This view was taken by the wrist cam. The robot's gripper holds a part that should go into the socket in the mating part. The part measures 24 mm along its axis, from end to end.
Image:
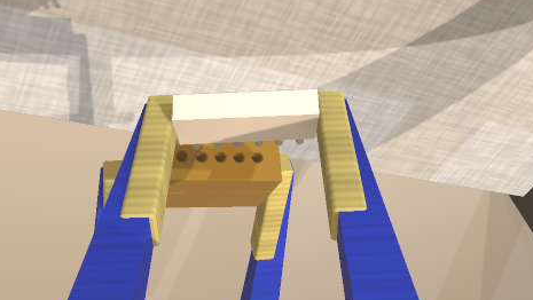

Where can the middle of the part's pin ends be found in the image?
(248, 143)
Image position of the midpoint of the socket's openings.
(211, 156)
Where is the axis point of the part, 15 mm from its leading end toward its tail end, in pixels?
(246, 119)
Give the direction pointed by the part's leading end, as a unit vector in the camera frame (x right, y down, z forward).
[-0.03, 0.45, 0.89]
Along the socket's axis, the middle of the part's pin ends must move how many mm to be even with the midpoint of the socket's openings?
13.9 mm
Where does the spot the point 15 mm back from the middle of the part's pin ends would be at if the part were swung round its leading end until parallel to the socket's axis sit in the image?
(265, 118)
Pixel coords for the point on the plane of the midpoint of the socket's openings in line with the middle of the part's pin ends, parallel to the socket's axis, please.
(234, 163)
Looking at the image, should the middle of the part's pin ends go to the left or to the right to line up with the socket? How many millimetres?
6.4 mm left
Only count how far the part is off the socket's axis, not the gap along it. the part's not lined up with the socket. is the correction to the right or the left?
to the left
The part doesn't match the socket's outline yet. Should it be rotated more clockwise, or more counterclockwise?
It should be rotated more counterclockwise.
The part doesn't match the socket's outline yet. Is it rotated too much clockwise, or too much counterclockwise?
It's rotated too much clockwise.
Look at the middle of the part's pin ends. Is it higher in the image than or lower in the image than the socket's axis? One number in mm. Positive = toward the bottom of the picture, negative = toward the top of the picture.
1.1
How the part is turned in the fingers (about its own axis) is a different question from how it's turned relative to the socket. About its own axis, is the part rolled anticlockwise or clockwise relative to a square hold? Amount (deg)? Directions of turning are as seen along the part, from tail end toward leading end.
1° anticlockwise
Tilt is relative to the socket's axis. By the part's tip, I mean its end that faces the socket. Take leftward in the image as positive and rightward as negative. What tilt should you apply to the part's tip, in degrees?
17°
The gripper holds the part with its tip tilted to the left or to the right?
The tip is tilted to the right.
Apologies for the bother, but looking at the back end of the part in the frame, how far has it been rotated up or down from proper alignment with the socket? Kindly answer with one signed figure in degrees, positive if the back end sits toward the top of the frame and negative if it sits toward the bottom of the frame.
-3°
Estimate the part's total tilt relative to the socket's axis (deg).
17
